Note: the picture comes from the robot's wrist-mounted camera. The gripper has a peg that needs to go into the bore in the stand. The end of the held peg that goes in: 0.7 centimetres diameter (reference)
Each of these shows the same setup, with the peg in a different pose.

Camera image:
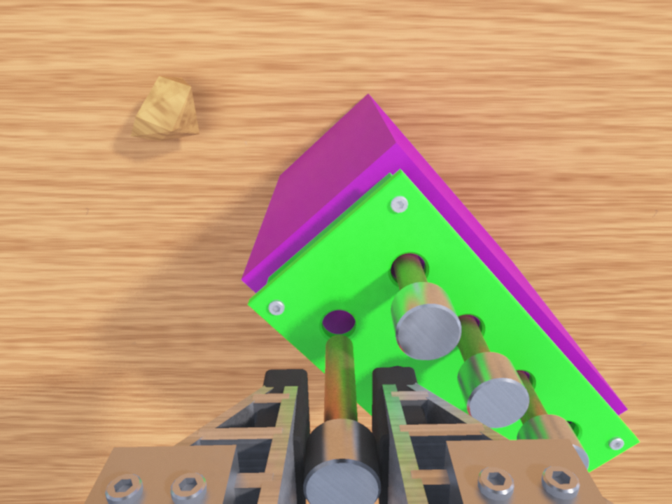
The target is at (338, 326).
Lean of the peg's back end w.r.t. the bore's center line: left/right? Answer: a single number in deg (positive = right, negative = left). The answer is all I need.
0
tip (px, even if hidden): (339, 344)
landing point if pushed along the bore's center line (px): (338, 326)

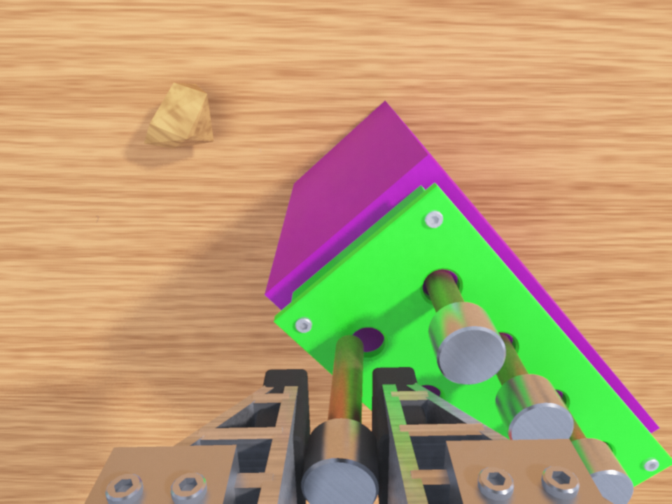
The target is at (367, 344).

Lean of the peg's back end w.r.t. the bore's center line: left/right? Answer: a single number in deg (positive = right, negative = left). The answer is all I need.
-4
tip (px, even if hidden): (349, 344)
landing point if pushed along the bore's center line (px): (349, 338)

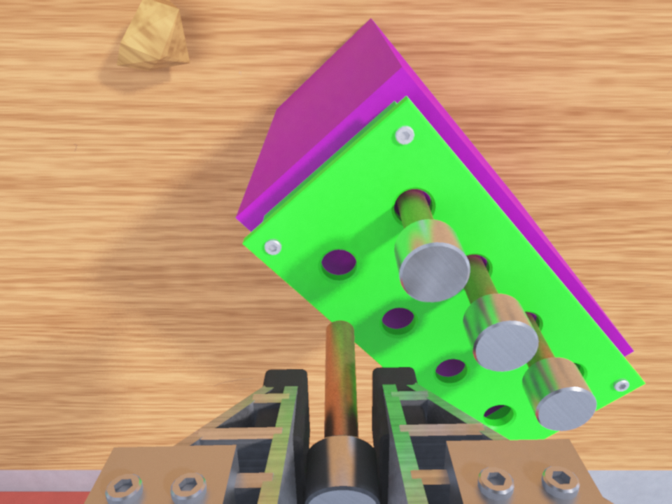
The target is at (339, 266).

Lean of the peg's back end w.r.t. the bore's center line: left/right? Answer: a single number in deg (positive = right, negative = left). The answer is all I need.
0
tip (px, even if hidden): (339, 328)
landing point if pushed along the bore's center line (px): (339, 303)

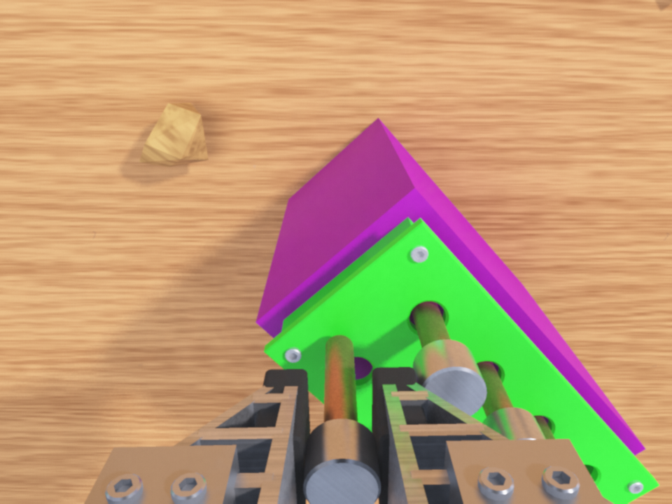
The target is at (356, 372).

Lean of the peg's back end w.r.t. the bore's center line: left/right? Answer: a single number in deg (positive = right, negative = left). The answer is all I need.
0
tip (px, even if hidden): (339, 344)
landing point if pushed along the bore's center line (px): (339, 339)

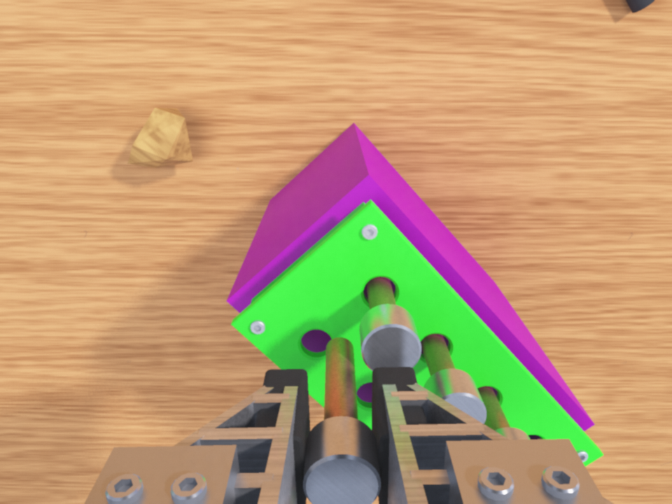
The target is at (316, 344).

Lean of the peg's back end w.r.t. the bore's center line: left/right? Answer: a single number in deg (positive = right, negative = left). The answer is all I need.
0
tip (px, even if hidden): (339, 347)
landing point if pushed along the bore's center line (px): (339, 317)

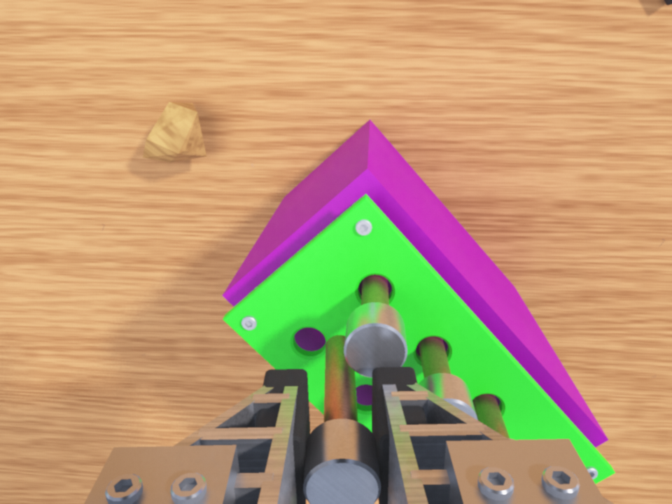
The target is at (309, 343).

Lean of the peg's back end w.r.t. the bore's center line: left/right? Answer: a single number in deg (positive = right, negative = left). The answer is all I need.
4
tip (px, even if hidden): (339, 344)
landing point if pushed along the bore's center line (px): (341, 322)

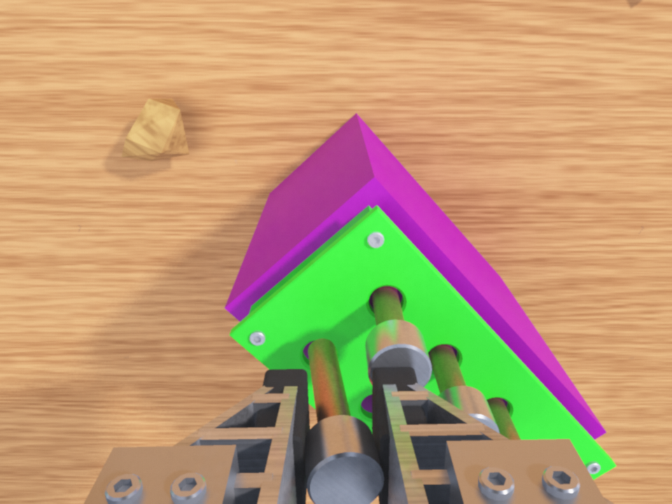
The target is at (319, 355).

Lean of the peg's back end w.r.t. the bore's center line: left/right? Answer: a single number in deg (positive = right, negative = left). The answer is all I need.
6
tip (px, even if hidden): (321, 348)
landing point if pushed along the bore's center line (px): (322, 330)

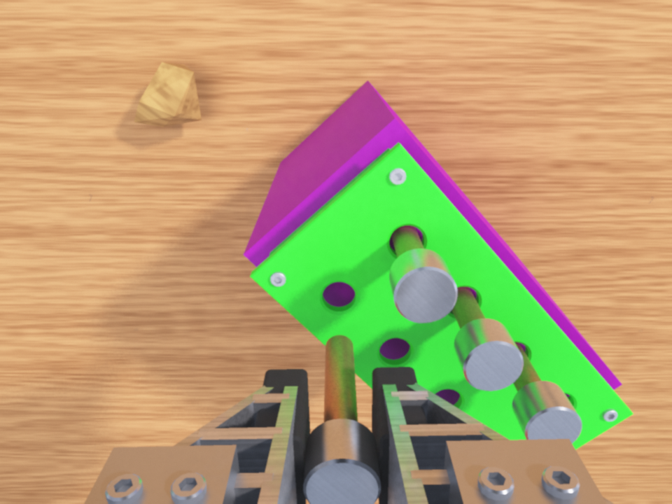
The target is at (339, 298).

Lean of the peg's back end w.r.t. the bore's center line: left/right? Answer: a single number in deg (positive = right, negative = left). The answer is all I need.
0
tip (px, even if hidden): (339, 344)
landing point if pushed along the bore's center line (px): (338, 314)
